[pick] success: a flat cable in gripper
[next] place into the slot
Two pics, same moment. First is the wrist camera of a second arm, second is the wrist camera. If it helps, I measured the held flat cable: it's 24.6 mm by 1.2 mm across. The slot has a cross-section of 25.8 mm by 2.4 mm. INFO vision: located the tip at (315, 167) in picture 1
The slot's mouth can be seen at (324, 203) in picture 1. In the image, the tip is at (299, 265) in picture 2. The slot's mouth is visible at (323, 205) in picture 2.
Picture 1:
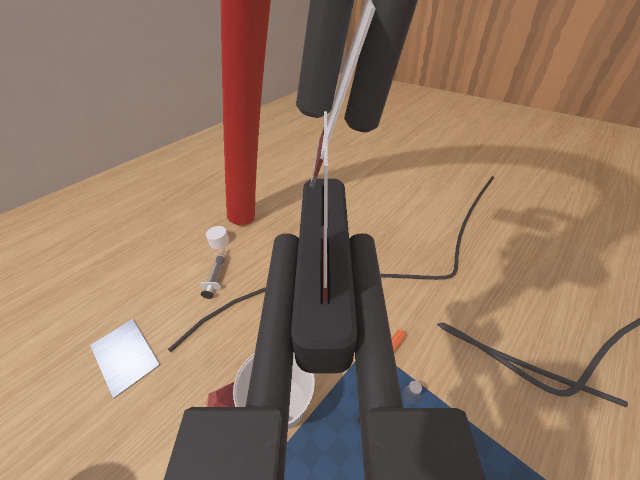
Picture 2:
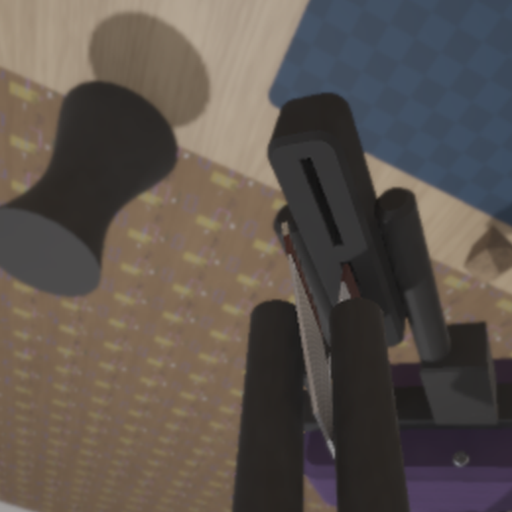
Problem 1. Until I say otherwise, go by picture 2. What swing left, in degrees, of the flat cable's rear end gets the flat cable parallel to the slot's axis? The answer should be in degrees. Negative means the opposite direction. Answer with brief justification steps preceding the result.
Tip at (299, 265)
30 mm back along its center line: (320, 376)
If it were straight, that would be at (271, 384)
The difference has a component of 45.1 px right
At about 5.54 px/mm, that's 45.1 / 5.54 = 8.1 mm
Its rear end leans asin(8.1 / 30) = 16° that way, so its tip points left
Answer: 16
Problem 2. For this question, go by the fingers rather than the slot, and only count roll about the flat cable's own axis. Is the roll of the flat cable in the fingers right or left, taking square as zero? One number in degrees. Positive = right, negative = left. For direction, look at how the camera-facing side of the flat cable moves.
-13
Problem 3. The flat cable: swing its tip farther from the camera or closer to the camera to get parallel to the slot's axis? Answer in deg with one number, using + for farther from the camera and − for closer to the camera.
-8
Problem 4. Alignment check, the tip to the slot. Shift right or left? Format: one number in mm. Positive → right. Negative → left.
2.0
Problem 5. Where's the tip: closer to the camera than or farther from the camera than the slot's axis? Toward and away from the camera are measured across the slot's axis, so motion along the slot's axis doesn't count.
farther
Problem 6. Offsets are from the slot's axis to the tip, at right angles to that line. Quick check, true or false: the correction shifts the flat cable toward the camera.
True
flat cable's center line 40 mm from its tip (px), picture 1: (361, 29)
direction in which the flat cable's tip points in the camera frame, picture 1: [-0.30, 0.68, 0.67]
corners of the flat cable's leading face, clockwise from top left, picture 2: (281, 223), (286, 221), (316, 303), (311, 304)
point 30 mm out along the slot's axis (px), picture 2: (300, 305)
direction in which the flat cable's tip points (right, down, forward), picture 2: [-0.14, -0.69, 0.71]
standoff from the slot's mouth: 16.7 mm
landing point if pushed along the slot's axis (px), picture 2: (312, 213)
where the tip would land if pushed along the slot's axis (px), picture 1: (316, 206)
